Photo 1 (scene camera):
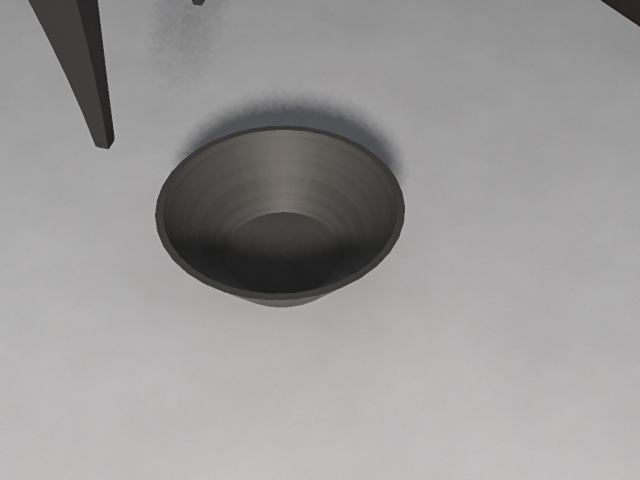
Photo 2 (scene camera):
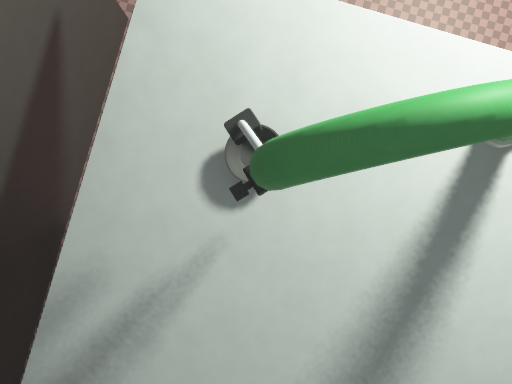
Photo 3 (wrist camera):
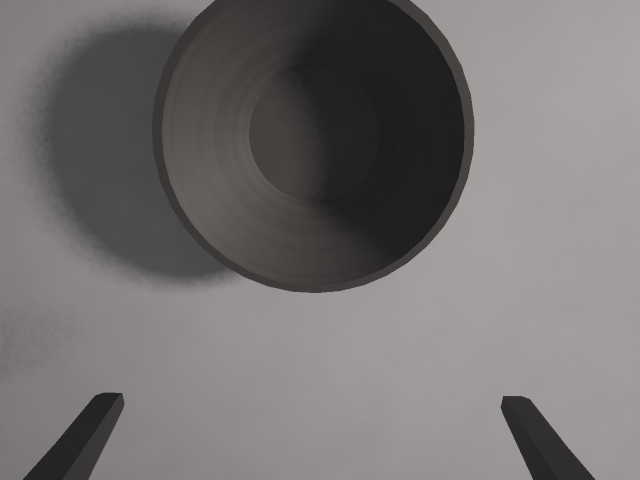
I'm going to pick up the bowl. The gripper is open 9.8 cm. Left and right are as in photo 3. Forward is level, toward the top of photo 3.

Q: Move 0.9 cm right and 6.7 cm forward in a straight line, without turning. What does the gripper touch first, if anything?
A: Nothing
